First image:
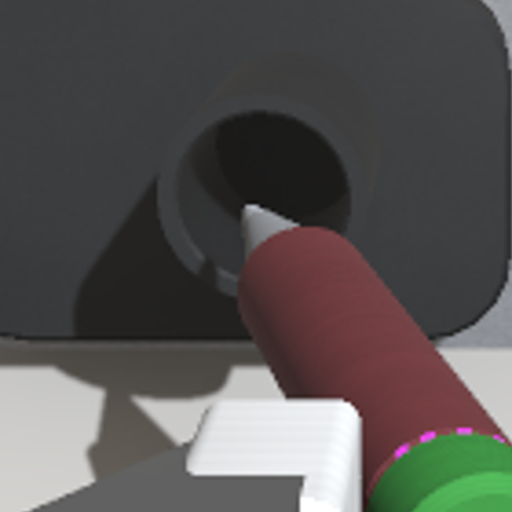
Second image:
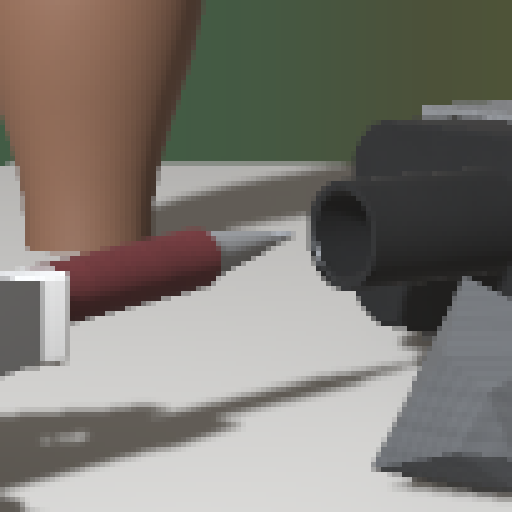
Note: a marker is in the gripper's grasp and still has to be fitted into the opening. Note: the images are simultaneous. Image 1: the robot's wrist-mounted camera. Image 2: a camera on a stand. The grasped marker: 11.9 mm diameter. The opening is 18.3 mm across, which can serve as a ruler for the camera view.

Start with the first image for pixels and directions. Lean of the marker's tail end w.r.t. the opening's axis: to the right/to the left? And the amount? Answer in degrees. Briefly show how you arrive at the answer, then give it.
Leading end at [249, 209]
50 mm back along its center line: [356, 371]
If it were straight, that would be at [181, 339]
The difference has a component of 171.9 px to the right
At about 12.91 px/mm, that's 171.9 / 12.91 = 13.3 mm
Its tail end leans asin(13.3 / 50) = 15° that way, so its leading end points to the left
Final answer: right, 15°
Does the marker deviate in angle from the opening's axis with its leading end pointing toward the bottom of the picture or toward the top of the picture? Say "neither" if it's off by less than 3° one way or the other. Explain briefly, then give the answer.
Leading end at [249, 209]
50 mm back along its center line: [356, 371]
If it were straight, that would be at [181, 339]
The difference has a component of 39.1 px toward the bottom of the picture
At about 12.43 px/mm, that's 39.1 / 12.43 = 3.1 mm
Its tail end leans asin(3.1 / 50) = 4° that way, so its leading end points toward the top of the picture
Final answer: up
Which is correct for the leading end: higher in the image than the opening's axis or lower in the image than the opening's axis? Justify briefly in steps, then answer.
Leading end at [249, 209], opening at [262, 199]
Gap along the axis ≈ 12.0 mm
Pushed straight in, it lands at [261, 187]
Its miss has a component of 12.0 px toward the top of the picture
Scale that way ≈ 9.19 px/mm
Offset = 12.0 / 9.19 = 1.3 mm
Final answer: higher
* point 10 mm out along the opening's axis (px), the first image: [252, 218]
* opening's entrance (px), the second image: [342, 235]
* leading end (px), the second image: [292, 233]
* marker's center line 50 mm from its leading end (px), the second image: [120, 277]
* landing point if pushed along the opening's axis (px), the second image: [342, 229]
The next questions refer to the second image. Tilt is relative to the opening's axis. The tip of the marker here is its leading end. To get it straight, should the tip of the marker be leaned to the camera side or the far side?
Lean it 15° to the camera side.
